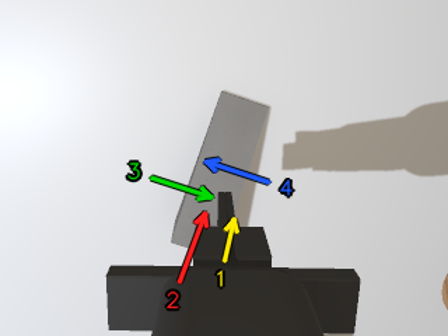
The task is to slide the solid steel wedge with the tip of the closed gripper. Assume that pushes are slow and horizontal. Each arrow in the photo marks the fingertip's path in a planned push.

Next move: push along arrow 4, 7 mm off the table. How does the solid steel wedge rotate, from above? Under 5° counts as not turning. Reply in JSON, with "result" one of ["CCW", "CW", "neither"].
{"result": "CCW"}
